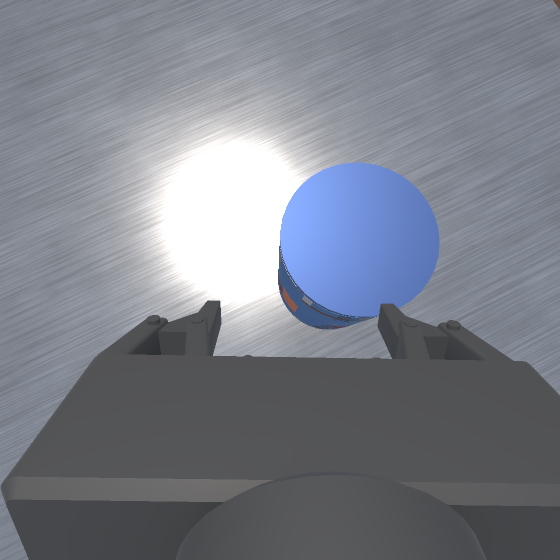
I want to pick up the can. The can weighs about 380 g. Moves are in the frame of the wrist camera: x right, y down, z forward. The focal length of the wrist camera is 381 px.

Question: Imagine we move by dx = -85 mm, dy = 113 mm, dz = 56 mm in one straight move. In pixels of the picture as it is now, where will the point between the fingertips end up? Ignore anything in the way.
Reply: [141, 509]

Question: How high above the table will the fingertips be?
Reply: 48 mm

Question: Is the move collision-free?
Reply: Yes.
